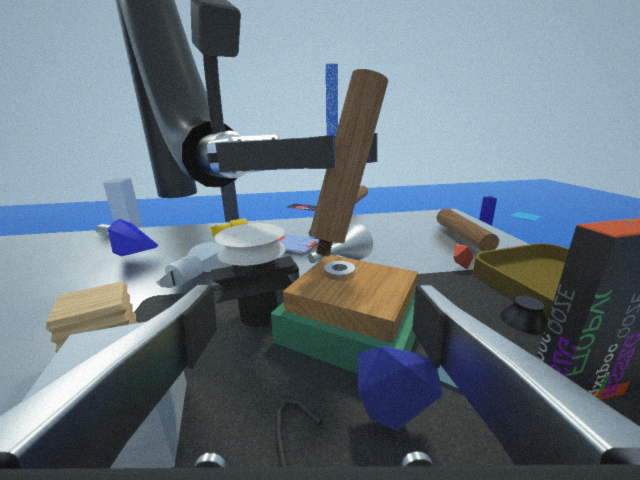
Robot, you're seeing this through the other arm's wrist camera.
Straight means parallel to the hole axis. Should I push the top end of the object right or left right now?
Left
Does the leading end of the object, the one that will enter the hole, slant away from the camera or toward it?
toward
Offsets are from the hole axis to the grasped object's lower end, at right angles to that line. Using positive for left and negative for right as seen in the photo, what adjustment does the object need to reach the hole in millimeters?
-11.4 mm
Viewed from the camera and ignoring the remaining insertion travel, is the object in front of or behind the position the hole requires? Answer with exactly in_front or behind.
in_front
